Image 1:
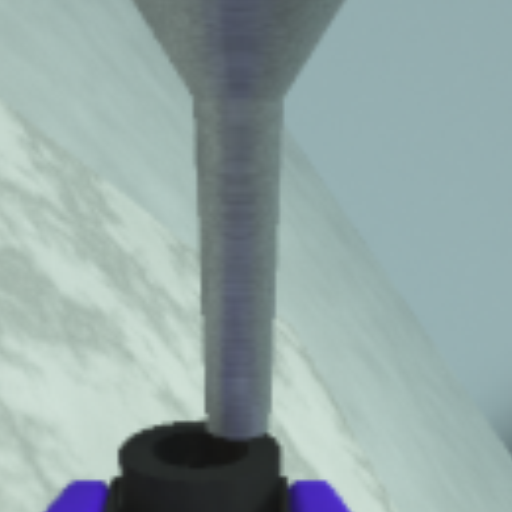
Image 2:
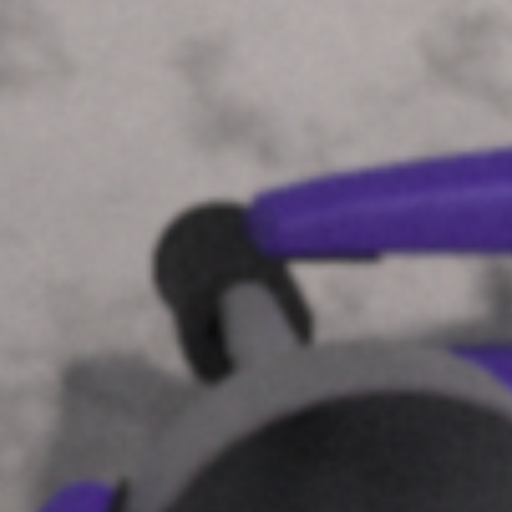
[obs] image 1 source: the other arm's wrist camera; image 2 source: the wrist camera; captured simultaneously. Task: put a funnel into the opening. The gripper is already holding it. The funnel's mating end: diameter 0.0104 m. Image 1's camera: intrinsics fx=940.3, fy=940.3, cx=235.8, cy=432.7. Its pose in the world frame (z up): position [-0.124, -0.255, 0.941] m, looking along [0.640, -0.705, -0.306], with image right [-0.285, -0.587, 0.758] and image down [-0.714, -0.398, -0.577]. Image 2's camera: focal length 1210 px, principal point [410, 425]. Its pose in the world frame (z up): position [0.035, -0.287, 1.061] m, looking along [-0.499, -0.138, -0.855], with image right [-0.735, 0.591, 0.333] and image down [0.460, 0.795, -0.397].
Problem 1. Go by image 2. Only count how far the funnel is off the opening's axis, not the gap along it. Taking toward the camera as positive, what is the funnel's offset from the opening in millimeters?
4.8 mm
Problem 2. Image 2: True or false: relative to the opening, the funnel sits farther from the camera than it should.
False
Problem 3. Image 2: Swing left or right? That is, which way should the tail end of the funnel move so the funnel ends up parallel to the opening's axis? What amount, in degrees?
0°
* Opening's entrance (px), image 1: [200, 448]
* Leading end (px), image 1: [238, 427]
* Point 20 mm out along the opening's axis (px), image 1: [197, 297]
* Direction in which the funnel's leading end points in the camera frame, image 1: [0.00, 0.93, 0.36]
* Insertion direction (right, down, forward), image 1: [0.00, 0.93, 0.36]
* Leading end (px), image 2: [247, 309]
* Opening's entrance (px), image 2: [247, 333]
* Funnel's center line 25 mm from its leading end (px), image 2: [275, 376]
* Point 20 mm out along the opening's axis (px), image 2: [269, 386]
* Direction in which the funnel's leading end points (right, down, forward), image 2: [-0.27, -0.44, 0.86]
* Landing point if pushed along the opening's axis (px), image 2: [244, 303]
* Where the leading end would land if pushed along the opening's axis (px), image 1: [238, 446]
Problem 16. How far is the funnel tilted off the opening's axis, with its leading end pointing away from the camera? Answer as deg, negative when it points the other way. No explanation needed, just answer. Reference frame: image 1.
0
